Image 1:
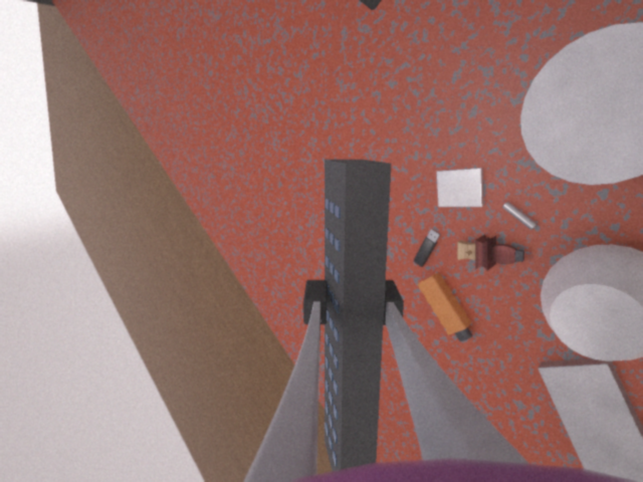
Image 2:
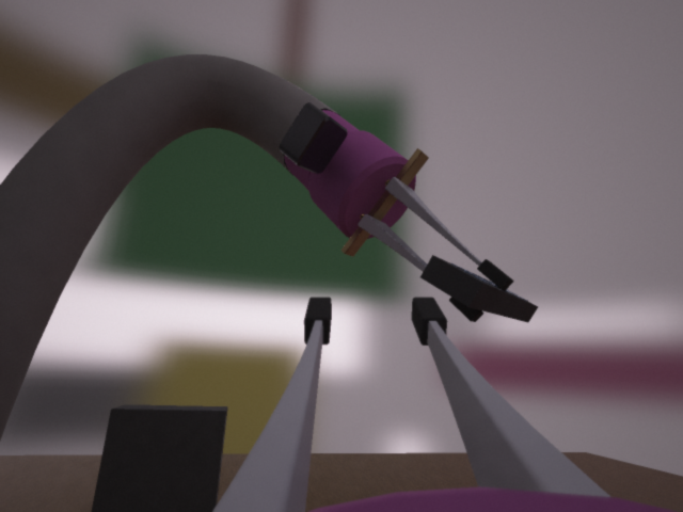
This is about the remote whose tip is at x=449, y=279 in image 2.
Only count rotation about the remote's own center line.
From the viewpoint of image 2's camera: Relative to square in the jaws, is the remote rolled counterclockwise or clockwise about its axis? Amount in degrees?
counterclockwise, 12°

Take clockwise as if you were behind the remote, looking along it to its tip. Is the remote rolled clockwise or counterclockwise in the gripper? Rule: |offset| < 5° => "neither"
clockwise

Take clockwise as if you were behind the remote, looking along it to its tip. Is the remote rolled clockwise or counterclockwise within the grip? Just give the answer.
clockwise

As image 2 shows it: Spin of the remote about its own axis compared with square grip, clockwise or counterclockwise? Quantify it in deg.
counterclockwise, 12°
